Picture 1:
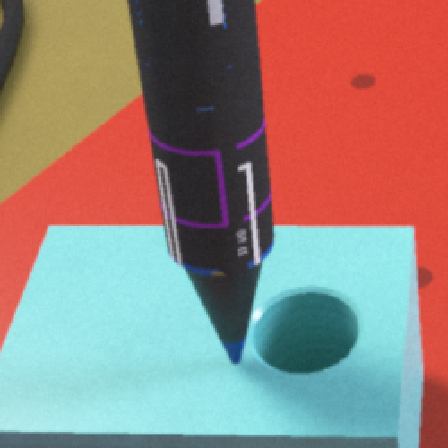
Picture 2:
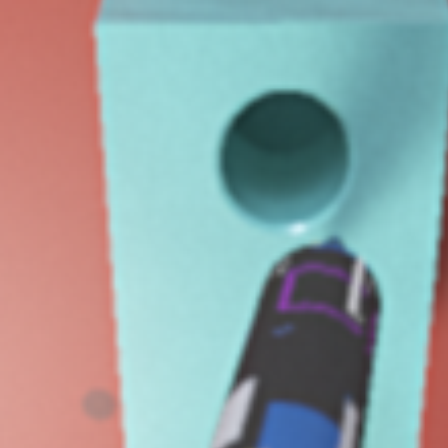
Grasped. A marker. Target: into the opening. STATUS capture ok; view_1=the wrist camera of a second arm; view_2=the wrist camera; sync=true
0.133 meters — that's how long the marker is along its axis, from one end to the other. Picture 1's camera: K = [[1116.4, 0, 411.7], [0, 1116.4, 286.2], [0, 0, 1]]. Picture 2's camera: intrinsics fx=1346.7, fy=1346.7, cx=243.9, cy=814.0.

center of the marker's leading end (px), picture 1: (235,360)
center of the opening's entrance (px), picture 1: (305,328)
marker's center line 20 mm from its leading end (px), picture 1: (220,237)
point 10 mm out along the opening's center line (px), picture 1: (295,276)
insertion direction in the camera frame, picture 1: [0.05, 0.68, 0.74]
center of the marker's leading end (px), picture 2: (335,241)
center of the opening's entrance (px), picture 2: (285,162)
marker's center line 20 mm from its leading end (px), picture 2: (319,308)
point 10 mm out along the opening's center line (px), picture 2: (287,197)
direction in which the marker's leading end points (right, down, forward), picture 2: [0.13, -0.66, 0.74]
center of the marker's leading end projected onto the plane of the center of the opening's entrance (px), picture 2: (335,240)
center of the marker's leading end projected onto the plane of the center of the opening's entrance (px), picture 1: (236,362)
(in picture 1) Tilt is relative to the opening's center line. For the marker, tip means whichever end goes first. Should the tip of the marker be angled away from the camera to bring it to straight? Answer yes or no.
yes
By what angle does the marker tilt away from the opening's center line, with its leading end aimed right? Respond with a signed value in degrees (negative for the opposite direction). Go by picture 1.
-5.2
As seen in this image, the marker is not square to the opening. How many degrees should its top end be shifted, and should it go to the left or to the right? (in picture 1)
5.2 degrees, to the left
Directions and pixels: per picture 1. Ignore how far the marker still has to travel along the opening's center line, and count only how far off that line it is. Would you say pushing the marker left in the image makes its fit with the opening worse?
Yes
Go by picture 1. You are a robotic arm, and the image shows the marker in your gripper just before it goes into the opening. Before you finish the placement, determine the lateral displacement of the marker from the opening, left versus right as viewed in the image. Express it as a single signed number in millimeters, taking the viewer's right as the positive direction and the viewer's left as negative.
-10 mm
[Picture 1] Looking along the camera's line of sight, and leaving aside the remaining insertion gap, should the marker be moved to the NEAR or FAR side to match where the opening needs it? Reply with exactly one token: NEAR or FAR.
FAR
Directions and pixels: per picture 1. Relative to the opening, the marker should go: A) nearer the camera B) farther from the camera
B
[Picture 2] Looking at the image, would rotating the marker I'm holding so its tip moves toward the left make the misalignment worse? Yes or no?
No
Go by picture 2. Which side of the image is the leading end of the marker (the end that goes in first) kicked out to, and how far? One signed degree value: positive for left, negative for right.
-6.8°
